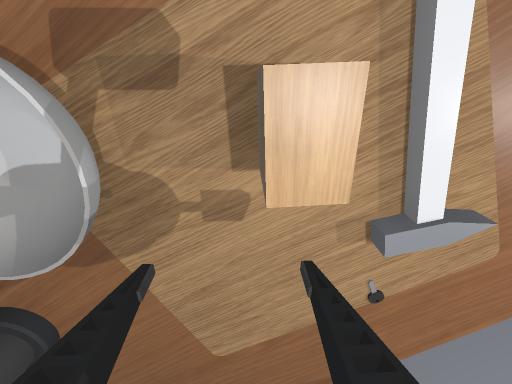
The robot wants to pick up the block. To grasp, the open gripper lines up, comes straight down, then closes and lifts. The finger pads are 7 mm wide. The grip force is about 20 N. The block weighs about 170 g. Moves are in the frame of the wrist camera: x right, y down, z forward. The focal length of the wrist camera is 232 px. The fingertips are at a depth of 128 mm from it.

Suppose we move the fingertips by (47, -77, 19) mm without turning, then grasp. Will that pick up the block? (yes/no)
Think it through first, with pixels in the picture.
Open fingertips: (243, 136) and (368, 136)
Their height above the table: 51 mm
Way in: clear.
The fingers overlap it by 22 mm from their tips.
Width at the pads: 51 mm
Once gripped, the pads press on it head-on.
Weight: about 170 g
Center of mass: (298, 131), 2 mm horizontally from the middle of where it's gripped
The pads can hold that.
Answer: yes
